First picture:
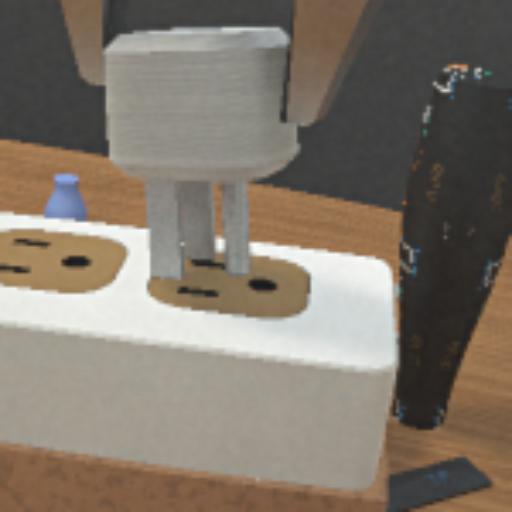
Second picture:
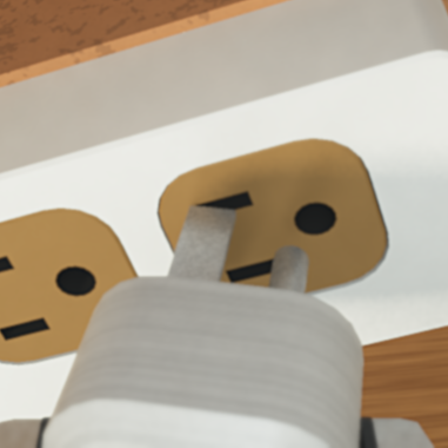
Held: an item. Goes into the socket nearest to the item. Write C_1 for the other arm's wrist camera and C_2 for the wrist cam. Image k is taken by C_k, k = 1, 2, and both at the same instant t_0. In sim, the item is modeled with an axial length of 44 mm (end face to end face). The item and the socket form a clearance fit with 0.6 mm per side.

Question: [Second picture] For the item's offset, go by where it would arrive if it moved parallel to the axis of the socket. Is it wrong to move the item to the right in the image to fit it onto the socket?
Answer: No
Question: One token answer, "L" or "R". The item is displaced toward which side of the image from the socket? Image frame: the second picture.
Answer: L
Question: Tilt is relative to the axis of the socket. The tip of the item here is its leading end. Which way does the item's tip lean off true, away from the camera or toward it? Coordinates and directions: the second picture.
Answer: Away
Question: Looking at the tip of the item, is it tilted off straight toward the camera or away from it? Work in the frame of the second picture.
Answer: Away
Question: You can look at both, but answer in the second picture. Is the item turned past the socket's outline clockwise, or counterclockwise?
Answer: clockwise
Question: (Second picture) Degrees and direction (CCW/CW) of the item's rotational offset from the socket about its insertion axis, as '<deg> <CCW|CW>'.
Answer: 19 CW
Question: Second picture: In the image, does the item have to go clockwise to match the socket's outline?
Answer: No.
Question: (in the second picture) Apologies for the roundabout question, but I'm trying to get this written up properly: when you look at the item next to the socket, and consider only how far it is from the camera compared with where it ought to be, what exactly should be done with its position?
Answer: Move it closer to the camera
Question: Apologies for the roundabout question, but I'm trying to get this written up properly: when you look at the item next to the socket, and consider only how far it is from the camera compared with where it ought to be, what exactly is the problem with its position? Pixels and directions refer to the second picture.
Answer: It's too far from the camera
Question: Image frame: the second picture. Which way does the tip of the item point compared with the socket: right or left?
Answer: Right
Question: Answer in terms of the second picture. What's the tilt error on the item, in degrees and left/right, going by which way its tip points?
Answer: 10° right
